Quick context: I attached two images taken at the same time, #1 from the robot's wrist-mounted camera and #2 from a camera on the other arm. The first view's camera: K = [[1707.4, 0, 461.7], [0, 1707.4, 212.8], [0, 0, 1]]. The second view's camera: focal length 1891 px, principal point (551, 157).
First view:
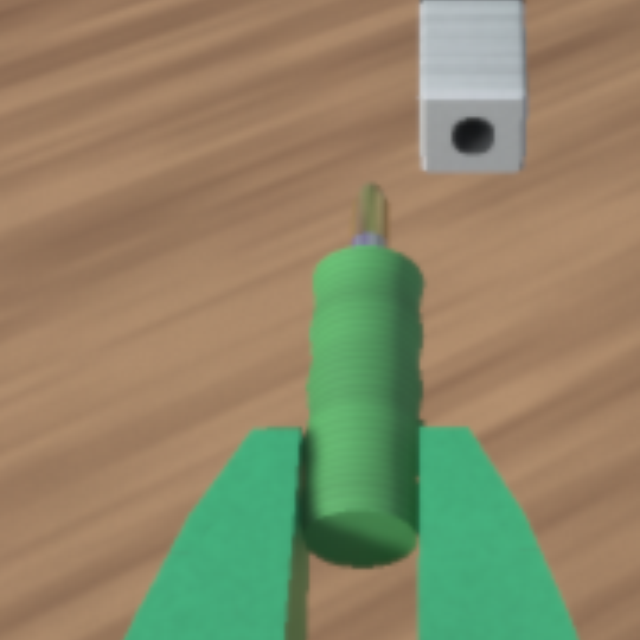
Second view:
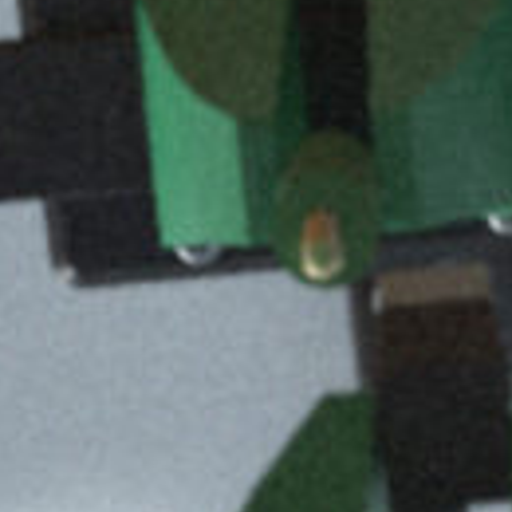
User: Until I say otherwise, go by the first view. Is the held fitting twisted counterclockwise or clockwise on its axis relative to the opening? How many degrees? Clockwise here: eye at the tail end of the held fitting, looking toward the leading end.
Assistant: 0 deg

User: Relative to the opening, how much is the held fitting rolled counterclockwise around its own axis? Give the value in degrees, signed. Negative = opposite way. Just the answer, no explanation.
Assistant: 0

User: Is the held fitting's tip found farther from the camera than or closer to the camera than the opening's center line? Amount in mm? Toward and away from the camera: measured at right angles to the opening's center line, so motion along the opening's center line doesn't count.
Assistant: 6 mm farther

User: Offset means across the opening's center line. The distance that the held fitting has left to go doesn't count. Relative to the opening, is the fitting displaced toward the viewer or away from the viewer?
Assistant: Away from the viewer

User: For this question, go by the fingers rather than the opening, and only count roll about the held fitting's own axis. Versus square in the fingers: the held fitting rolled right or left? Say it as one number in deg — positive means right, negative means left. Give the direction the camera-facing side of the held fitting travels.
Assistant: 0
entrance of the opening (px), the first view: (473, 136)
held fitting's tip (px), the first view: (371, 191)
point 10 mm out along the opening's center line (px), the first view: (474, 248)
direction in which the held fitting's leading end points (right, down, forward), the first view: [-0.01, -0.79, 0.61]
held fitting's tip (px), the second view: (321, 256)
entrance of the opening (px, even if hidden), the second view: (437, 328)
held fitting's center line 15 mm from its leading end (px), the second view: (327, 212)
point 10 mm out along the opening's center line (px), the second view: (433, 294)
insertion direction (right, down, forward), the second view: [0.09, 0.17, -0.98]
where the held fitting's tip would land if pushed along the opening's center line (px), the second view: (321, 256)
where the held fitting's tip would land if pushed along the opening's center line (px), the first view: (371, 188)
